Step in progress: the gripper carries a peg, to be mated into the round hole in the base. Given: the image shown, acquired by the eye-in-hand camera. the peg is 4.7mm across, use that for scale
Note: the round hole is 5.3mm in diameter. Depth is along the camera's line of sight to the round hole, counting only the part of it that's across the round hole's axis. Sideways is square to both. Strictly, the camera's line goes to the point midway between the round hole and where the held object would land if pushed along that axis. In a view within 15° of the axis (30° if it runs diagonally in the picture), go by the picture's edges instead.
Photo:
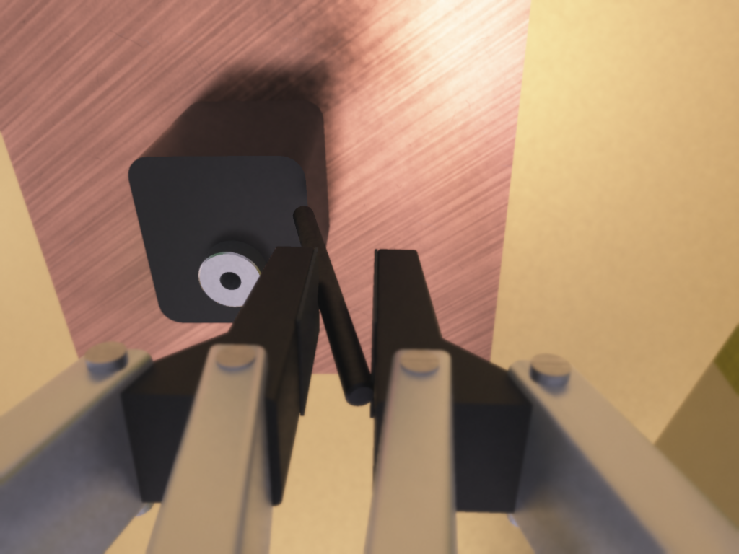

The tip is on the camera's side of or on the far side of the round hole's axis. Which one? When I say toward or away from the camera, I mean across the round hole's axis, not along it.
camera's side

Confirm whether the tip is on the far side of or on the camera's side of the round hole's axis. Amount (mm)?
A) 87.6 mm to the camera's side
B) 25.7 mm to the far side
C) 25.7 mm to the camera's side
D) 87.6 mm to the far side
C

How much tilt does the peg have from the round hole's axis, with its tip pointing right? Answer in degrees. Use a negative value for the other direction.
-15
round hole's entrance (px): (230,281)
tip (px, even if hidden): (303,214)
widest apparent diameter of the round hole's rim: 22 px
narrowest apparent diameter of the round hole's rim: 18 px
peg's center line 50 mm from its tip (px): (349,358)
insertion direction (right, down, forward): [0.03, -0.52, 0.85]
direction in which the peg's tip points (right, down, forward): [-0.24, -0.54, 0.81]
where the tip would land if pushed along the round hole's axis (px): (304,208)
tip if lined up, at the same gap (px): (227,288)
